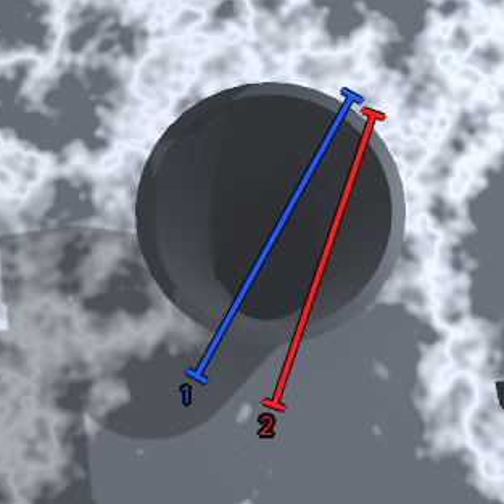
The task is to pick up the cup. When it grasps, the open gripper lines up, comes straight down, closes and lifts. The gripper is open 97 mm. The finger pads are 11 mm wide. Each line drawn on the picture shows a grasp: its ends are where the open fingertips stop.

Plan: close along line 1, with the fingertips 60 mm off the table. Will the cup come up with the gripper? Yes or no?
Yes
